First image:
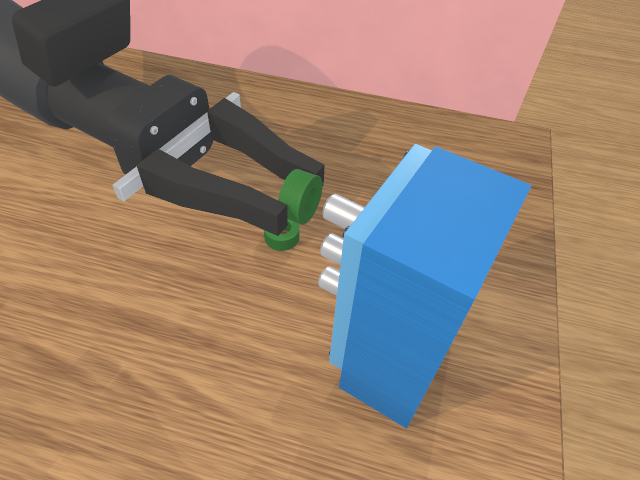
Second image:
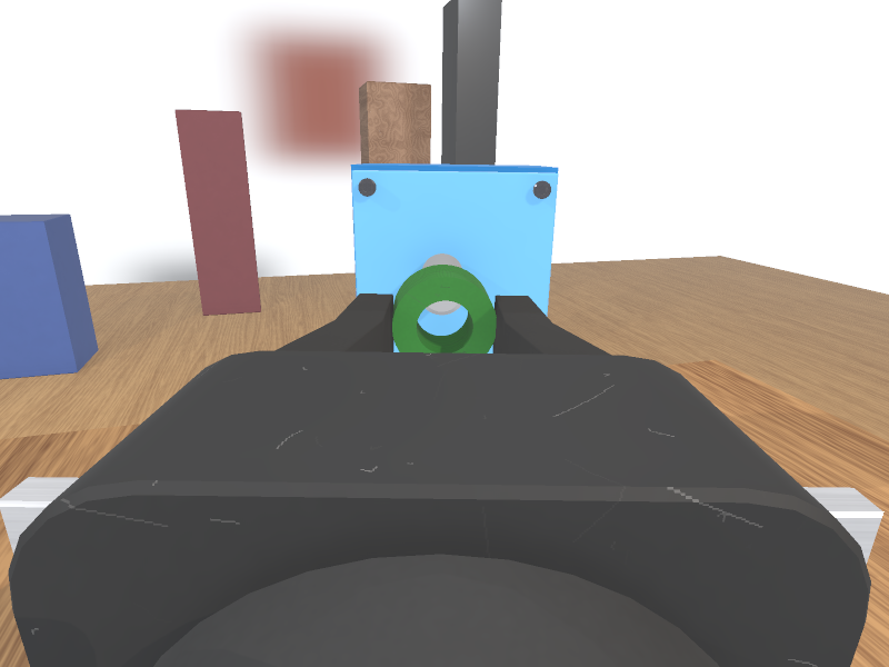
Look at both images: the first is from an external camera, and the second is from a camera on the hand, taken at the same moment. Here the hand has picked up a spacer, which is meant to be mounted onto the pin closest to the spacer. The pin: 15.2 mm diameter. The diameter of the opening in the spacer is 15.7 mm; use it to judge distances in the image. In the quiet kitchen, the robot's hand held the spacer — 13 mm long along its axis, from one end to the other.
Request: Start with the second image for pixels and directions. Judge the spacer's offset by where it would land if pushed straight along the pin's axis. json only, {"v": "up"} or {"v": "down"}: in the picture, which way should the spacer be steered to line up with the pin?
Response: {"v": "up"}
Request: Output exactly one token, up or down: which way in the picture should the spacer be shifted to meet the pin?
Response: up
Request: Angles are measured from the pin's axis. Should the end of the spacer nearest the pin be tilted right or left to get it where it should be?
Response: right
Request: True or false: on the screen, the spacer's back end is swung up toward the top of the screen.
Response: False
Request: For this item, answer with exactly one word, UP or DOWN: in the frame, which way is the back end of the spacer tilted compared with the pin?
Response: DOWN
